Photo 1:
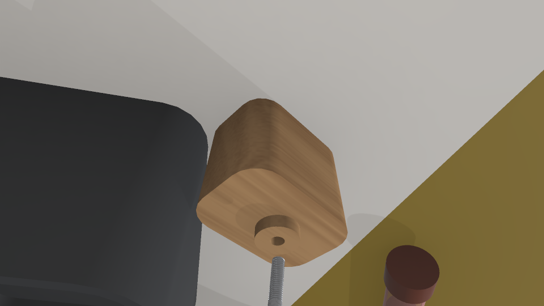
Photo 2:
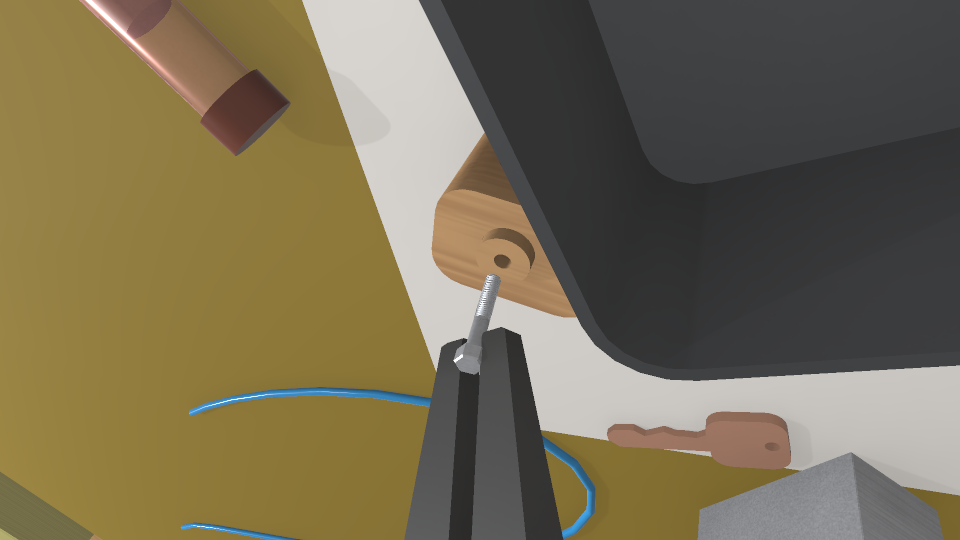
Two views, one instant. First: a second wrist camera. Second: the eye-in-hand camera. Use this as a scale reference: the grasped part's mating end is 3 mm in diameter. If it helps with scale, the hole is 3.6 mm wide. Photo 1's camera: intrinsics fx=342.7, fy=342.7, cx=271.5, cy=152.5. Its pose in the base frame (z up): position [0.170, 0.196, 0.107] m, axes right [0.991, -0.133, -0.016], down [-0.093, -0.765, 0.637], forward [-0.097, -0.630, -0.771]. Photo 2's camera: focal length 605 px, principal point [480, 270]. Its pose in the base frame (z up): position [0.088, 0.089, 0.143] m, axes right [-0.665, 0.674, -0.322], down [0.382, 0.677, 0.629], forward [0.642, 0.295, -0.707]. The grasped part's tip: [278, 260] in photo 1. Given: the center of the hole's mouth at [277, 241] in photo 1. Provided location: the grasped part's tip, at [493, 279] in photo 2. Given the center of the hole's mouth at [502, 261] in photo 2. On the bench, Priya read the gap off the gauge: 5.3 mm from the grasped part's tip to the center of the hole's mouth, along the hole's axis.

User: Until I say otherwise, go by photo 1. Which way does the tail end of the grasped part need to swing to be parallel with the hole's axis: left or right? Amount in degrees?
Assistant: Right, 3.7 degrees
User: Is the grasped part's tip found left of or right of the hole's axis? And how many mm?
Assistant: Right, 0.3 mm
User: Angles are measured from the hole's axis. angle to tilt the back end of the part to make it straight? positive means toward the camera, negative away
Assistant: -5.8°
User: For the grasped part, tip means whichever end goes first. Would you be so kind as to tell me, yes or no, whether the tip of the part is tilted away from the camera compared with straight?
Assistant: Yes
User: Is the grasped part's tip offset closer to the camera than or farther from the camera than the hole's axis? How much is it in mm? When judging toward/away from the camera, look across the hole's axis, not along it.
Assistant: 0.0 mm
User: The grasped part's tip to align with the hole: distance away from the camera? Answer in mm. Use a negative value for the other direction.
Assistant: 0.0
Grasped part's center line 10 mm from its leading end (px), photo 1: [275, 299]
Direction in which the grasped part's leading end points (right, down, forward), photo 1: [0.08, -0.55, 0.83]
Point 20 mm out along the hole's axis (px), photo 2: [468, 332]
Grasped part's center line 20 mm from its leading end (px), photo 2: [470, 361]
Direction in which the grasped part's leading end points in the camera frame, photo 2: [0.21, -0.68, 0.70]
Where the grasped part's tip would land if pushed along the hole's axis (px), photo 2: [501, 262]
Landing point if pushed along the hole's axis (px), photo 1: [278, 241]
